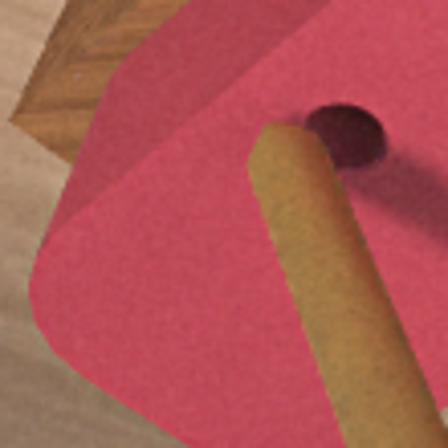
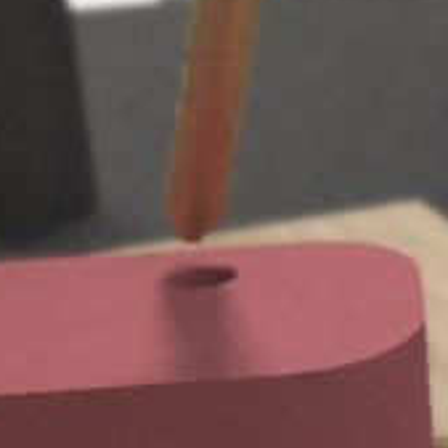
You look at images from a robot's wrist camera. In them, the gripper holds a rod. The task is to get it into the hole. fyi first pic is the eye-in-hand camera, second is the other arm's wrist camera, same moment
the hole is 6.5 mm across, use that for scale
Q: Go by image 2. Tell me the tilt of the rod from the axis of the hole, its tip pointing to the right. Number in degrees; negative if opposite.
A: -13
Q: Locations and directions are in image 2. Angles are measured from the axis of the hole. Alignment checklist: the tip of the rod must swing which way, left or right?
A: right
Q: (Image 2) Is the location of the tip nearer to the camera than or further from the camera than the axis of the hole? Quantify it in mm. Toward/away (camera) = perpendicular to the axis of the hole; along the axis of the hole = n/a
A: Further, 5.2 mm
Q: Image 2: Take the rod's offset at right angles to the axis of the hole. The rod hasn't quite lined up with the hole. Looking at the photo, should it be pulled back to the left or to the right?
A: It should be pulled back to the right.
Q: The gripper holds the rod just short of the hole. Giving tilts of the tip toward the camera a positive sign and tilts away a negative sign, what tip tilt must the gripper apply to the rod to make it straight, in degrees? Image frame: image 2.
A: +17°
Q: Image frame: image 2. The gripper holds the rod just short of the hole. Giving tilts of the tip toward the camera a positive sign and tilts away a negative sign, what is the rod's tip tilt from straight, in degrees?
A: -17°
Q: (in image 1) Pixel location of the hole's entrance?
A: [343, 139]
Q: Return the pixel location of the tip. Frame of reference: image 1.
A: [276, 133]
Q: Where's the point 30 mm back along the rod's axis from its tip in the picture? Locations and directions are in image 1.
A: [383, 403]
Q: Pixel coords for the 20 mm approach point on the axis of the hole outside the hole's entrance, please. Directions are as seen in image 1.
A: [307, 316]
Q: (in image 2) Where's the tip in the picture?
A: [189, 237]
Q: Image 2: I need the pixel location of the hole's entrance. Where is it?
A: [203, 276]
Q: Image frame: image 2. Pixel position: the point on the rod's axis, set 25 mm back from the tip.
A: [224, 12]
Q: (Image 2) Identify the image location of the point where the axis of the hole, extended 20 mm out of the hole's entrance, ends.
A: [178, 76]
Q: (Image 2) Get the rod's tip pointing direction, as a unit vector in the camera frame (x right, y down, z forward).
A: [-0.24, 0.80, 0.55]
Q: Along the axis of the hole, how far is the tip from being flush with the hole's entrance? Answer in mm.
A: 2.6 mm
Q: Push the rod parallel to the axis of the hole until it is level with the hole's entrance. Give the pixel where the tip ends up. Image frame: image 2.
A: [193, 261]
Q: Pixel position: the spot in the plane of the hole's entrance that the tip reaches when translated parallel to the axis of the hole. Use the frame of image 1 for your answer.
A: [281, 113]
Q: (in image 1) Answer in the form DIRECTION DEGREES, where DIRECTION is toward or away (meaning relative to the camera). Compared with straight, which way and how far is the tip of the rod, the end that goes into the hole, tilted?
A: away 6
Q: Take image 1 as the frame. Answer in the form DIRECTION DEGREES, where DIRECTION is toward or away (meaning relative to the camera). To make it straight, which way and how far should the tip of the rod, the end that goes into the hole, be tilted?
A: toward 6
